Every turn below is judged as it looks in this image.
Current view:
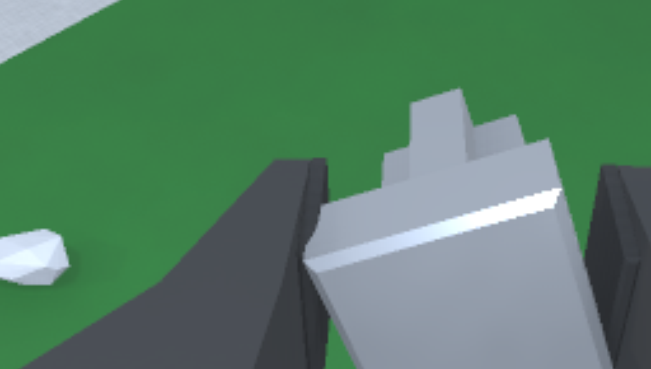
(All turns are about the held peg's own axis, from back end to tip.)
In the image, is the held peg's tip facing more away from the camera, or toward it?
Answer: away

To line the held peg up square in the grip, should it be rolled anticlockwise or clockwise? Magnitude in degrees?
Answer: clockwise, 19.9°

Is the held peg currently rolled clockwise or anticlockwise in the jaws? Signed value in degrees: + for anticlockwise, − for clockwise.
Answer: 19.9
